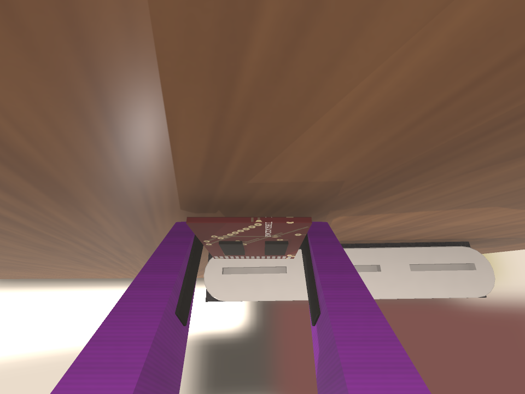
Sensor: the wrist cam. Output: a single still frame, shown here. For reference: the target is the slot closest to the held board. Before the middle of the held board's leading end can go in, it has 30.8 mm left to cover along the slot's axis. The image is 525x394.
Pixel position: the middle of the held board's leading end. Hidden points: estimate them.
(254, 256)
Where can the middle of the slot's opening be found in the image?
(254, 270)
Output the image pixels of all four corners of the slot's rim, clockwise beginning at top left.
(222, 267), (286, 266), (286, 273), (222, 274)
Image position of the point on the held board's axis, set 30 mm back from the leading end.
(250, 231)
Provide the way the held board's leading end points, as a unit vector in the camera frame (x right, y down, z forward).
[0.00, 0.46, 0.89]
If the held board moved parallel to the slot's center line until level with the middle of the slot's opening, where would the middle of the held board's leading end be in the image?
(257, 263)
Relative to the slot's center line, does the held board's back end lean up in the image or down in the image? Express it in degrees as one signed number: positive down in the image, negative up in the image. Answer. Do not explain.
-7
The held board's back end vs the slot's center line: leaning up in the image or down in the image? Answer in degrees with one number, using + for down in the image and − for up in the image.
-7
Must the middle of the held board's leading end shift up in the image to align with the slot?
no
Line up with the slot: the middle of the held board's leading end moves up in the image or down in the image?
down
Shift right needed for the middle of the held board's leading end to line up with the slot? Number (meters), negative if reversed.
-0.0014
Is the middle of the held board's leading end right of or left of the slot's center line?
right
